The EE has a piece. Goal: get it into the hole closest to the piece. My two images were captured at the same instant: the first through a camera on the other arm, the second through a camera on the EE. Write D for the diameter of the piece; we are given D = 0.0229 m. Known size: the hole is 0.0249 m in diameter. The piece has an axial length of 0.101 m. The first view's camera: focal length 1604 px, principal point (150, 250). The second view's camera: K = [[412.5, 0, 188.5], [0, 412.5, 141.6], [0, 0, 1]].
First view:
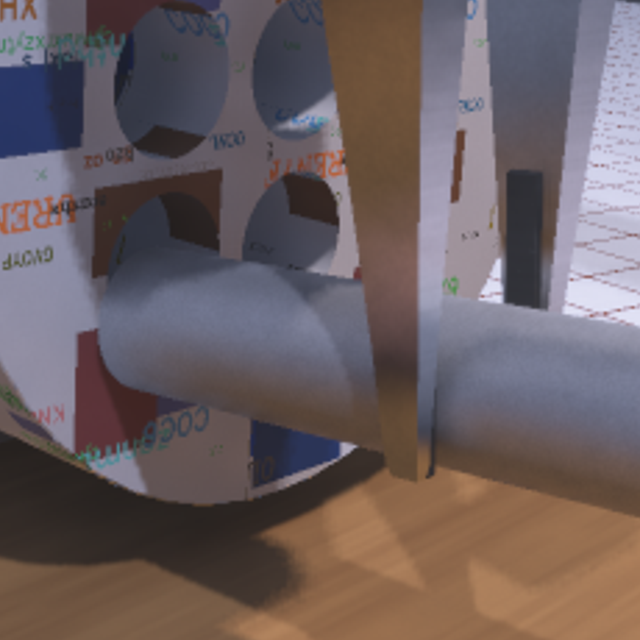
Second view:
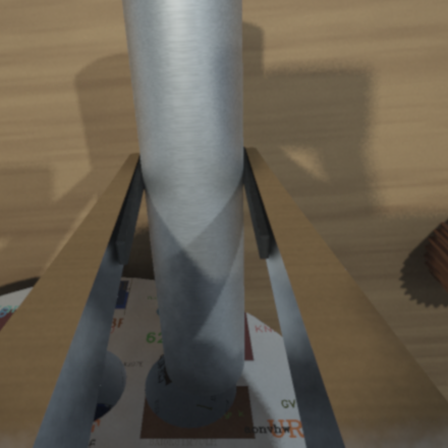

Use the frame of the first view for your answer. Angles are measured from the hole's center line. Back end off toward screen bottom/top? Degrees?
Toward screen top, 6°

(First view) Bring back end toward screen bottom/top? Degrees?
Toward screen bottom, 6°
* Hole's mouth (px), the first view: (165, 268)
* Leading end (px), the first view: (150, 318)
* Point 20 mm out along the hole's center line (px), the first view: (256, 297)
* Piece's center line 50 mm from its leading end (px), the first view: (409, 372)
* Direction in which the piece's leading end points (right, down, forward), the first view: [-0.71, -0.12, 0.70]
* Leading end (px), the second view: (204, 357)
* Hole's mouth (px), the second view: (190, 383)
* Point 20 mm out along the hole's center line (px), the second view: (188, 324)
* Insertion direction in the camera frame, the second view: [0.02, 0.95, 0.32]
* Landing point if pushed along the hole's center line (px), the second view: (204, 361)
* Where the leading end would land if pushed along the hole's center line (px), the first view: (145, 316)
